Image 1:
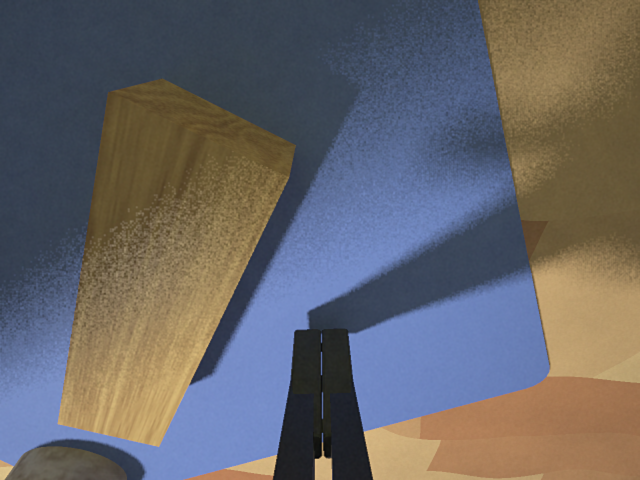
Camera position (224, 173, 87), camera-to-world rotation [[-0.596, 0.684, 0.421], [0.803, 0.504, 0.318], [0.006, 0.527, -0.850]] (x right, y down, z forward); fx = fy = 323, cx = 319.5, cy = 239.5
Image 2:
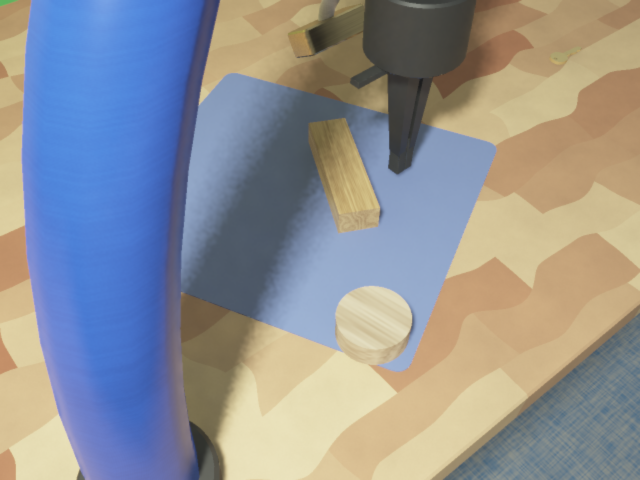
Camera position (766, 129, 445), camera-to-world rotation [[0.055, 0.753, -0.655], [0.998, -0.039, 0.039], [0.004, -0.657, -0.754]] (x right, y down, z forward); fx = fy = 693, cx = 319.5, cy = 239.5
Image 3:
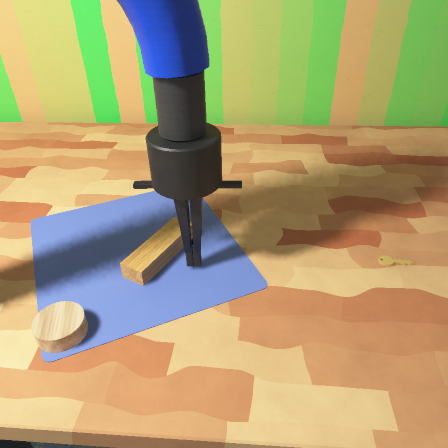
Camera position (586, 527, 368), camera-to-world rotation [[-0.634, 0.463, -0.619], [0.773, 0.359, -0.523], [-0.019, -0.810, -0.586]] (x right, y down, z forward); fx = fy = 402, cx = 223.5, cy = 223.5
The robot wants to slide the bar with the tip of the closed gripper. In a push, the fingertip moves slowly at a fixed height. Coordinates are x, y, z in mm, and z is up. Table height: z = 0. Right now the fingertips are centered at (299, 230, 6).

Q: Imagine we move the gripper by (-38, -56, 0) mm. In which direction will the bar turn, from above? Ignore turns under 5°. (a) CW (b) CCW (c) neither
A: b

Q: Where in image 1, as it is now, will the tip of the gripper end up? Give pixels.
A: (238, 172)
